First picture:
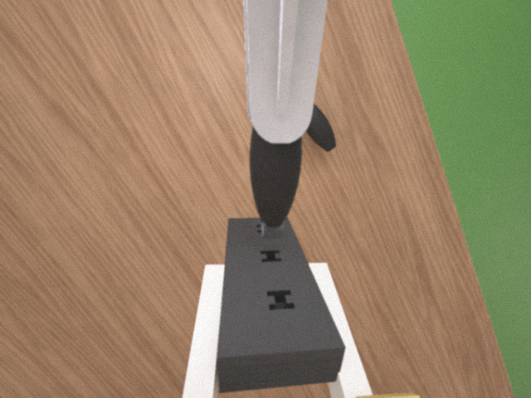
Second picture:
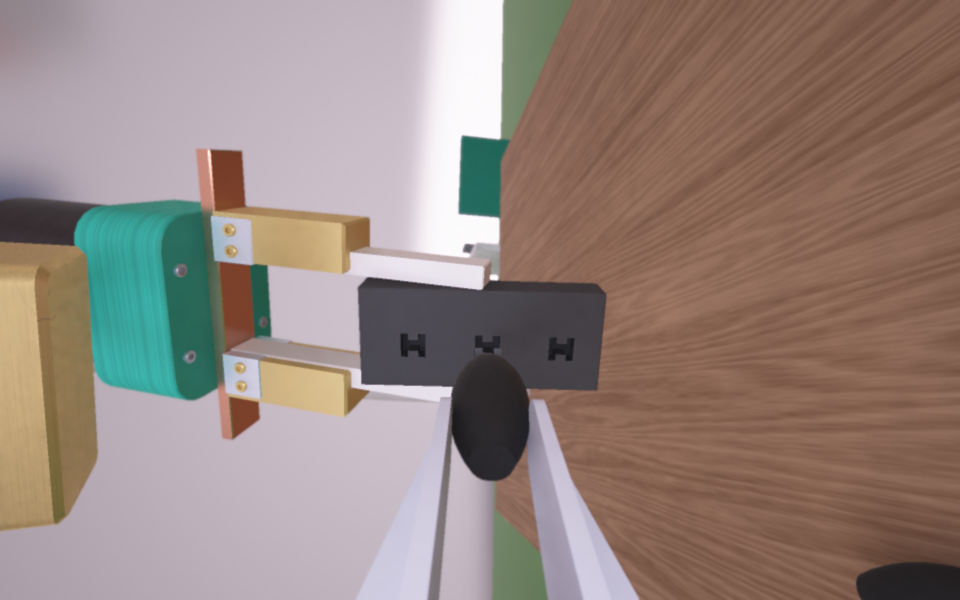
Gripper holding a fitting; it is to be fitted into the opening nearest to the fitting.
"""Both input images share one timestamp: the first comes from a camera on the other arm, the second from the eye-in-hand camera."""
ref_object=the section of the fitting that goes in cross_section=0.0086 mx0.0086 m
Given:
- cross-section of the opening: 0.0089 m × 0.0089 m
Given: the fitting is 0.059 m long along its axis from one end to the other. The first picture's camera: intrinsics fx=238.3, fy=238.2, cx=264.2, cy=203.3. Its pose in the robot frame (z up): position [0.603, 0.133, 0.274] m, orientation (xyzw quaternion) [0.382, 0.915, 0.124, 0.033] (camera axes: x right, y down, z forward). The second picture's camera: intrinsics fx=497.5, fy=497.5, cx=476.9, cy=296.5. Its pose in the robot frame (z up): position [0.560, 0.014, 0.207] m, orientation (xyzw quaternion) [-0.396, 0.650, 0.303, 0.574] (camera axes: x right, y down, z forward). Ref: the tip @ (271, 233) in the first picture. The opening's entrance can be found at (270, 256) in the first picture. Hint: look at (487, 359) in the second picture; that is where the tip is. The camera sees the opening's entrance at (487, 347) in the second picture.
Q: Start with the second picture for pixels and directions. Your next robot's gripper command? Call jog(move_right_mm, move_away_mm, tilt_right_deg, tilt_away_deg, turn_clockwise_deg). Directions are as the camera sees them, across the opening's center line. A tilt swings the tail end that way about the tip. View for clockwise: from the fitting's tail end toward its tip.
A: jog(0.0, 0.0, 0, 0, 0)

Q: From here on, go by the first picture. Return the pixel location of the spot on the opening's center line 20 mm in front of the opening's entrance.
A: (272, 216)

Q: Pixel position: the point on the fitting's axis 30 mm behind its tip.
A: (274, 166)

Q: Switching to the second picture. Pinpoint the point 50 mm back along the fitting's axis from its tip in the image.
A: (490, 441)

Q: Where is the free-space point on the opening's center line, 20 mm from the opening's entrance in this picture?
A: (488, 370)

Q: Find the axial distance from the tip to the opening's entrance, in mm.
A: 12 mm

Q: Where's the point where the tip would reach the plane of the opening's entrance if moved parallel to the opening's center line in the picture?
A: (487, 347)

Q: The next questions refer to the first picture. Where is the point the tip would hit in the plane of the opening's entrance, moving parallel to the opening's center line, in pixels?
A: (270, 256)

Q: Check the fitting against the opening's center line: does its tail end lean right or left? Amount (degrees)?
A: 0 degrees
